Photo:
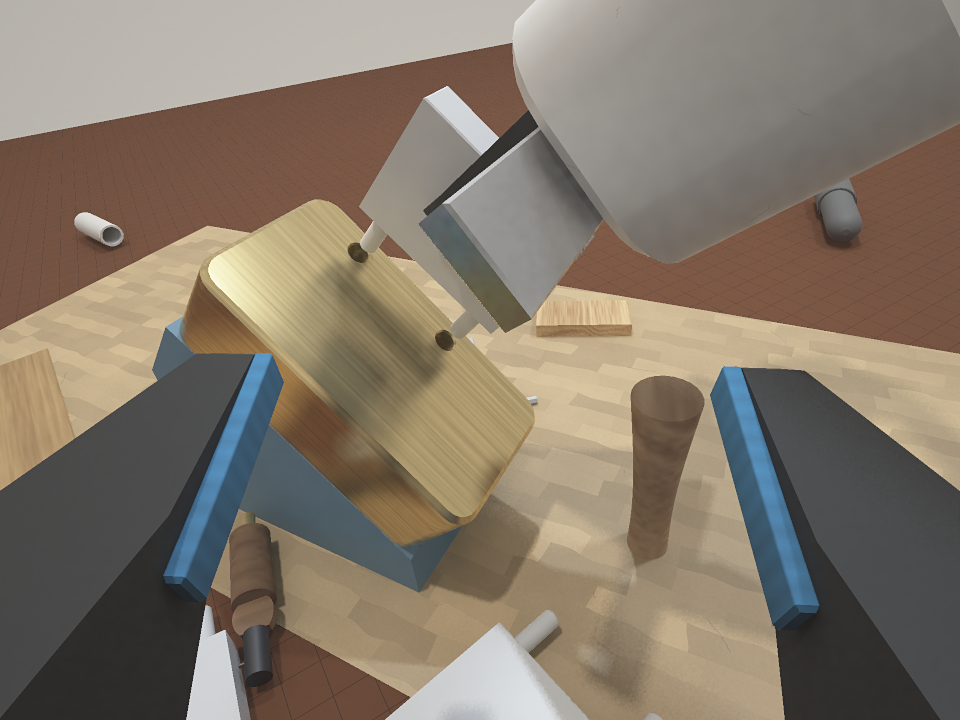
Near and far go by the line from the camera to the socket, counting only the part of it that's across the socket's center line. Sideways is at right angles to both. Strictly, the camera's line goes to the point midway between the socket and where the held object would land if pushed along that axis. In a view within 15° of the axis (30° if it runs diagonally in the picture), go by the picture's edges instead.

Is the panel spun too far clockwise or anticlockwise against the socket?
anticlockwise
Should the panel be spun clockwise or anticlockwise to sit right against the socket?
clockwise
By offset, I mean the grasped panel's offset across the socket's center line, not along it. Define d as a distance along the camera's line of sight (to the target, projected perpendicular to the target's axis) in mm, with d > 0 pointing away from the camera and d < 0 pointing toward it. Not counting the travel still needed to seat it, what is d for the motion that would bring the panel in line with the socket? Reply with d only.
-2.4
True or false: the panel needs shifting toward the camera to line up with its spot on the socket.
True
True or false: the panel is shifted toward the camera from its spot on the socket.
False
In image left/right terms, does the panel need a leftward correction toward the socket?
Yes
